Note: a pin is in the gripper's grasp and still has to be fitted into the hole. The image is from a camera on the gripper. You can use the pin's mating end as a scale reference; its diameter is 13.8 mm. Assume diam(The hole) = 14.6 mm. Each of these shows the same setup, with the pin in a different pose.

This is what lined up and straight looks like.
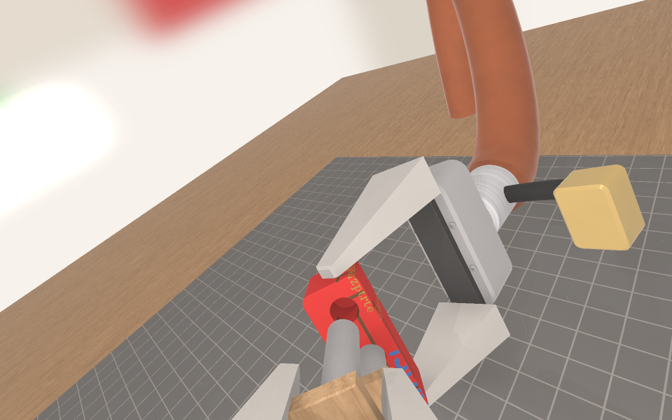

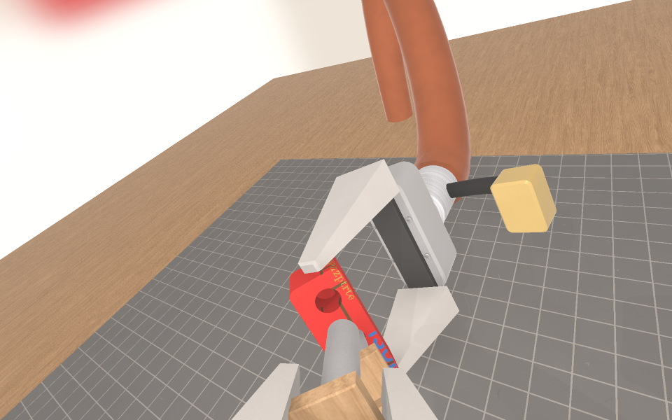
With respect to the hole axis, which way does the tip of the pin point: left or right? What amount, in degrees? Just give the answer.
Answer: right, 11.0 deg
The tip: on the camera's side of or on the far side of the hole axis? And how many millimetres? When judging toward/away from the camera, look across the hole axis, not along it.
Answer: camera's side, 2.6 mm
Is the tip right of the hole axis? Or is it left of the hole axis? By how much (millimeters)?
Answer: right, 2.8 mm
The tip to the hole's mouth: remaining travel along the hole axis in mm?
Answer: 35.8 mm
